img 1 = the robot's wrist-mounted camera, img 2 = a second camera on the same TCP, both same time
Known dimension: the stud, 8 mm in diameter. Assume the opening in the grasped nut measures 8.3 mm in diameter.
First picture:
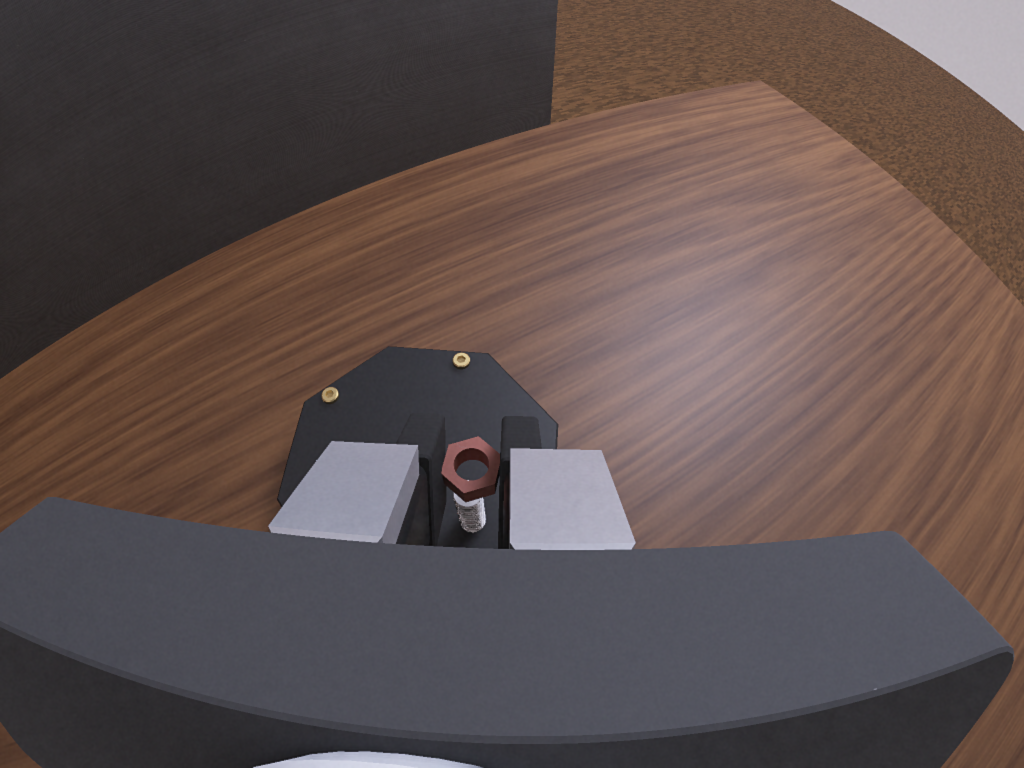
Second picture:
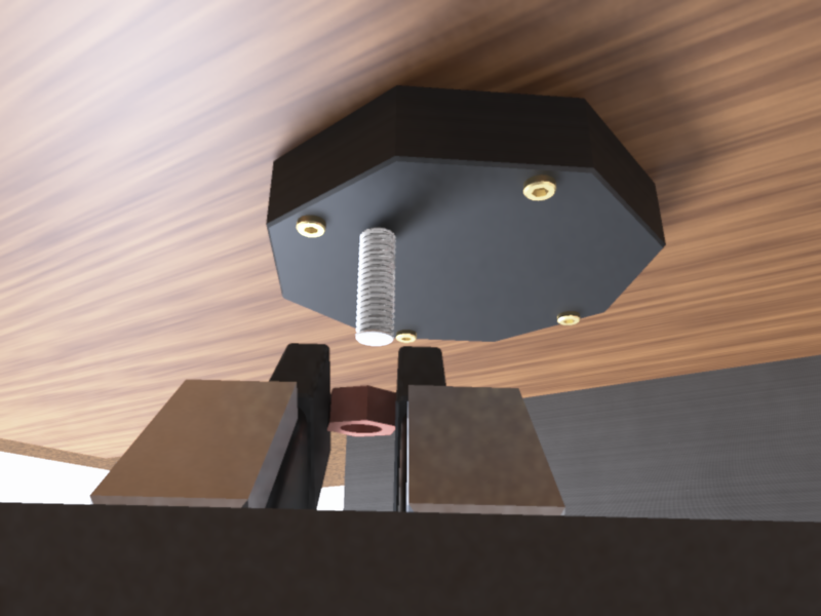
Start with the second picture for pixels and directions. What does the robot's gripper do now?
Shift the grasped nut 2.0 mm right and 0.7 mm towards the camera. Then guide it straight on.
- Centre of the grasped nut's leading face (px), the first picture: (472, 475)
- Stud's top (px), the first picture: (467, 493)
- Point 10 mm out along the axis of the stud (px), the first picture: (464, 479)
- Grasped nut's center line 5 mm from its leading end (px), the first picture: (471, 467)
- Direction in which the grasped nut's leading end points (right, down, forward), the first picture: [-0.02, 0.53, 0.84]
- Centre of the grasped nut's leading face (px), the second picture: (363, 394)
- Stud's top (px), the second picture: (374, 339)
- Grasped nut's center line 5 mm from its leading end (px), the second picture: (361, 419)
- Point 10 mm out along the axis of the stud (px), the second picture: (373, 386)
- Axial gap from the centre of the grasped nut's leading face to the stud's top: 11.6 mm
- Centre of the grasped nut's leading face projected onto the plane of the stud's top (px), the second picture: (365, 340)
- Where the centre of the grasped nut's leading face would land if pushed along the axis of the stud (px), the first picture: (475, 491)
